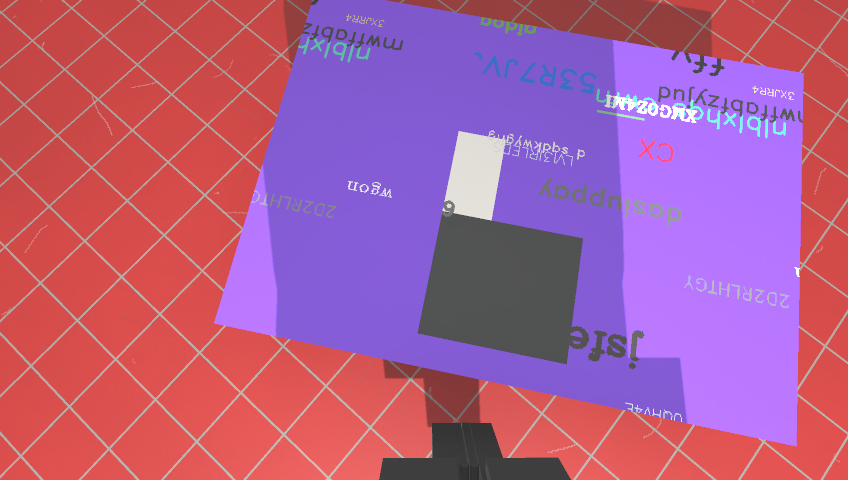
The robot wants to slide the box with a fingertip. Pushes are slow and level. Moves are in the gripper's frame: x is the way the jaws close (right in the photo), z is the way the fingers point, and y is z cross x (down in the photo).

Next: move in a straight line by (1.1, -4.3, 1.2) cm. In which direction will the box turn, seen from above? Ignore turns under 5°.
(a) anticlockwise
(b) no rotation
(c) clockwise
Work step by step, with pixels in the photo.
The push goes from (461, 460) to (494, 297).
In the photo, it goes mostly up.
The center of mass is at (513, 214).
The push's line passes through the center of mass.
Pushing up, through the center of mass, slides it with almost no turn.
Answer: b
